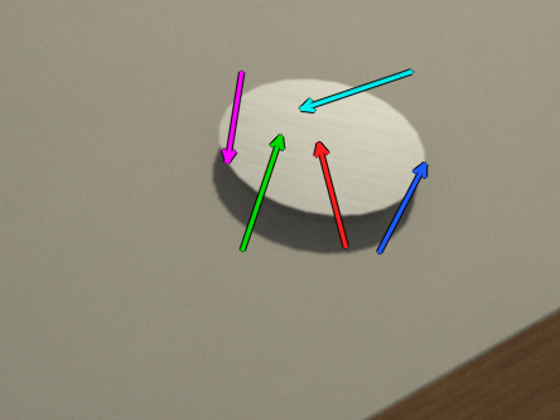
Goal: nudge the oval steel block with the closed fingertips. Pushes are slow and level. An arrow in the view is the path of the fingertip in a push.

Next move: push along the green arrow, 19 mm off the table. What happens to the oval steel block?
It slides, and turns clockwise by about 30° (seen from above).
